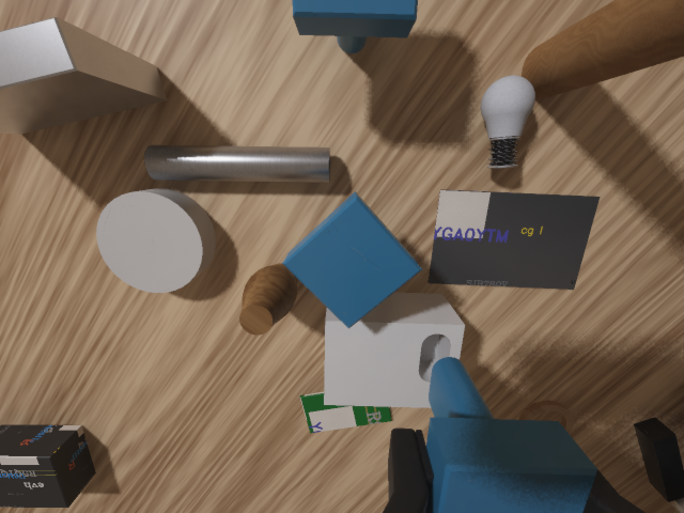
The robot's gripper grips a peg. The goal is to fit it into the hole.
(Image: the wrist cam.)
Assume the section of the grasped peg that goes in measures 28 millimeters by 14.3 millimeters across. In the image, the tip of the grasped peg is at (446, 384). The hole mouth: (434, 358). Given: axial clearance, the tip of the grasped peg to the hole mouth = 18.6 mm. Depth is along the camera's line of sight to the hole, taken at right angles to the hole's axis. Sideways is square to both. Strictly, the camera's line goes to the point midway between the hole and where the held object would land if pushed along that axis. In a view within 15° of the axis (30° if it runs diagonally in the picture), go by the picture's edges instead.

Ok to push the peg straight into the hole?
Yes. It's lined up and straight, so slide it straight in.
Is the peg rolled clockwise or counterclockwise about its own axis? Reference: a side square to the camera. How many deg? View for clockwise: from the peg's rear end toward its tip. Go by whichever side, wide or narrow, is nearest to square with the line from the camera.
27 degrees clockwise
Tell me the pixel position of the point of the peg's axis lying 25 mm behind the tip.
(466, 430)
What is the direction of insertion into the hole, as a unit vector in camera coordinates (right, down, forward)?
[0.01, -0.29, 0.96]
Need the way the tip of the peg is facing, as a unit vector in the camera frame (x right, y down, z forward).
[0.01, -0.29, 0.96]
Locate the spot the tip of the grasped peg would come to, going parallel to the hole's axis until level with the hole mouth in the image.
(434, 358)
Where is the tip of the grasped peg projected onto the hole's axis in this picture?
(445, 384)
